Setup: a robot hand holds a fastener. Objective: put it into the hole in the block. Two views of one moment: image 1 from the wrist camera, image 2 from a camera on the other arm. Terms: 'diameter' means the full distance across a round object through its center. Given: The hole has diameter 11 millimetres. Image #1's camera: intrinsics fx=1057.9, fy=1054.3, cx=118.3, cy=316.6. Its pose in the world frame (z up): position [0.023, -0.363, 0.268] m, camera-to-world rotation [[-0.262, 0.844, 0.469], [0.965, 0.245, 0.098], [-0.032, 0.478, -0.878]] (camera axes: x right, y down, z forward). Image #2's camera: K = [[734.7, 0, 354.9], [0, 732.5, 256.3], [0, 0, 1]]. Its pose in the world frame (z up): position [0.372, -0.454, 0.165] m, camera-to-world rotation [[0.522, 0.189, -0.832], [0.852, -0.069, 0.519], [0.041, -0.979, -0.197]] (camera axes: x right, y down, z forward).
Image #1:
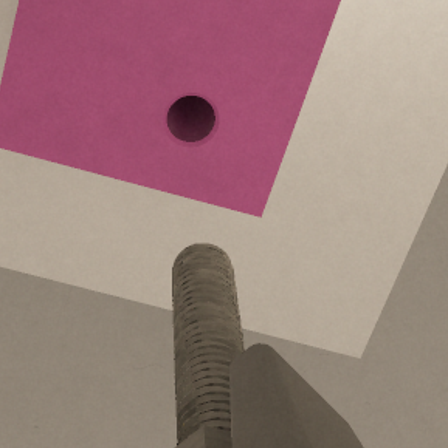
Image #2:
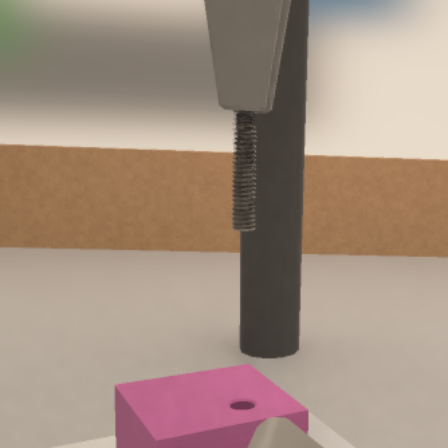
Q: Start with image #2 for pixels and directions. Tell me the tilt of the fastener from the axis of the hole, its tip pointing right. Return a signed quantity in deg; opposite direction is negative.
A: 0

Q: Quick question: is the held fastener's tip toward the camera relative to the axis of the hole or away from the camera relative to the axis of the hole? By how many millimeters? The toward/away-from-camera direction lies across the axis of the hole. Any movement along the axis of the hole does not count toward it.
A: 0 mm
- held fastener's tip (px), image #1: [202, 269]
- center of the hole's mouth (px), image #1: [191, 120]
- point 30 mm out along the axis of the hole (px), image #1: [195, 167]
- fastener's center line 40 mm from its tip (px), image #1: [213, 405]
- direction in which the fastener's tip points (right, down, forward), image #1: [0.03, -0.48, 0.88]
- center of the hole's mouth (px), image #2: [242, 404]
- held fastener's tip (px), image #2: [243, 229]
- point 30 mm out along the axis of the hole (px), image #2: [243, 338]
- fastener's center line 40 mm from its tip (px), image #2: [244, 131]
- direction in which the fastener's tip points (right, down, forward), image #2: [-0.04, 0.98, 0.20]
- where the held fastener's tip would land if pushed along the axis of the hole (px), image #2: [241, 404]
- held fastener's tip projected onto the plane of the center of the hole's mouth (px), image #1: [189, 119]
